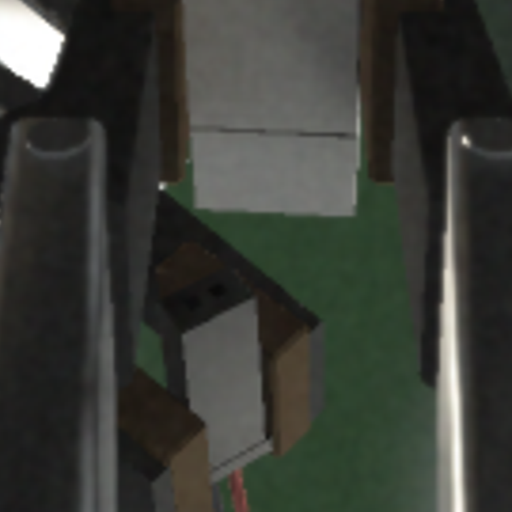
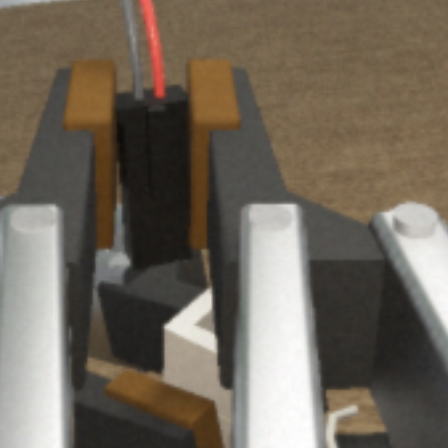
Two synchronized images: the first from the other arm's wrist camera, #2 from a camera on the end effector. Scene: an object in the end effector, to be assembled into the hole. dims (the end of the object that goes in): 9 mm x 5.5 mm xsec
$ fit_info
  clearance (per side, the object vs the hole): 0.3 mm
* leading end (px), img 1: [205, 296]
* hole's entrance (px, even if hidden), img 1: [280, 166]
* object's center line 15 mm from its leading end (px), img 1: [214, 390]
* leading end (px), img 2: [157, 256]
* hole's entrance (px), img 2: [227, 316]
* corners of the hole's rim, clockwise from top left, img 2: [193, 324], [228, 293], [260, 308], [226, 340]
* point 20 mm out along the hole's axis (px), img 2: [231, 206]
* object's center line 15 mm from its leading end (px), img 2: [153, 166]
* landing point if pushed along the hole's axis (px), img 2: [157, 321]
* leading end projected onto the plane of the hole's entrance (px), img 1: [200, 221]

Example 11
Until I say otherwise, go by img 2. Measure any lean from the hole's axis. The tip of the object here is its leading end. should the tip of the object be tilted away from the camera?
yes

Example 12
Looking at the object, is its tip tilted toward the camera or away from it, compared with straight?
toward

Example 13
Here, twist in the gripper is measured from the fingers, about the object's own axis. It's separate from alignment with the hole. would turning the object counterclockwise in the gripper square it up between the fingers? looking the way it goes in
no

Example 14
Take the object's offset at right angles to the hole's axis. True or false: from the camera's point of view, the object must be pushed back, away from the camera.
True

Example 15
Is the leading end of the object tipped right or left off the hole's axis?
right

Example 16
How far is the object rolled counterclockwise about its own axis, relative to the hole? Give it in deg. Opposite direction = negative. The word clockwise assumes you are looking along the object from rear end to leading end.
-38

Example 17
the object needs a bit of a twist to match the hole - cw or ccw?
ccw

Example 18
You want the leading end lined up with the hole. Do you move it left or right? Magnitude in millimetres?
11 mm right

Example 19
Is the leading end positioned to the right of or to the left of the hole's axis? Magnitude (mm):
11 mm left
